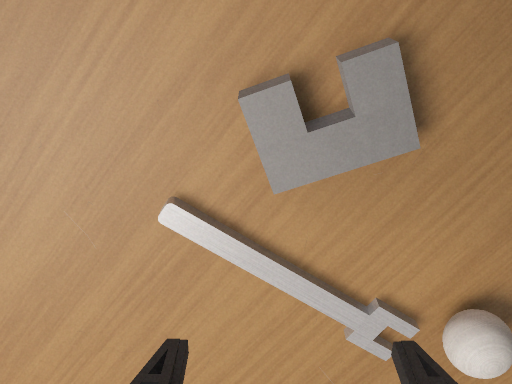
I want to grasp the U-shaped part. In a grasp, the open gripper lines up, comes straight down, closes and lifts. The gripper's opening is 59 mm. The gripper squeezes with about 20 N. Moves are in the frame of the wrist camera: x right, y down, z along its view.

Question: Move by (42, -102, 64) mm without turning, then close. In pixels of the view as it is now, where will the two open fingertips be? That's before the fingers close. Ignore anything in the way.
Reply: (307, 59) and (443, 60)

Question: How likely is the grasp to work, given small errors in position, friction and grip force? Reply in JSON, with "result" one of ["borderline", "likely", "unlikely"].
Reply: {"result": "likely"}

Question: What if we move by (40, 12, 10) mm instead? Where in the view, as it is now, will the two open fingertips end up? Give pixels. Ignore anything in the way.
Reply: (319, 372) and (507, 374)

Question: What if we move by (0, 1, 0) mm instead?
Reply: (188, 350) and (391, 352)

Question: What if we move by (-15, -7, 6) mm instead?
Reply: (141, 315) and (336, 316)

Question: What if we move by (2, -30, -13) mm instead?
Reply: (189, 248) and (415, 250)

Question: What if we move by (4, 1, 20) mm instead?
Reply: (209, 326) and (384, 328)

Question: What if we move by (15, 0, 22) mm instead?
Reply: (243, 323) and (416, 324)
